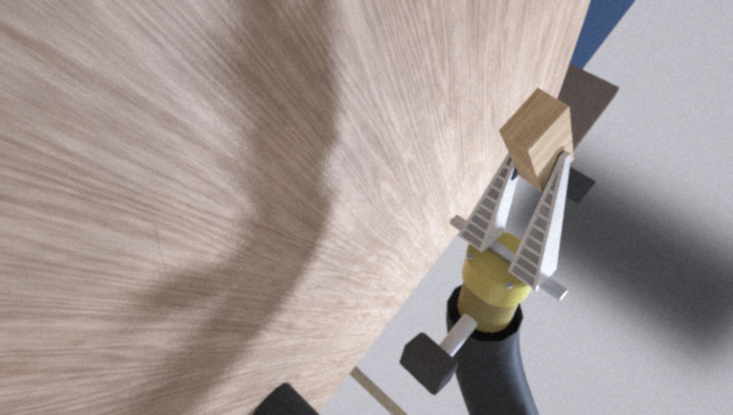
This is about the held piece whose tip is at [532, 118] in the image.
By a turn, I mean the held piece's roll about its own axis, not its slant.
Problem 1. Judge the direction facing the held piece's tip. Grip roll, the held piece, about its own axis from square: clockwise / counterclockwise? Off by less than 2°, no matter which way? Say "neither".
clockwise
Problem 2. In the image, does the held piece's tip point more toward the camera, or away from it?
toward
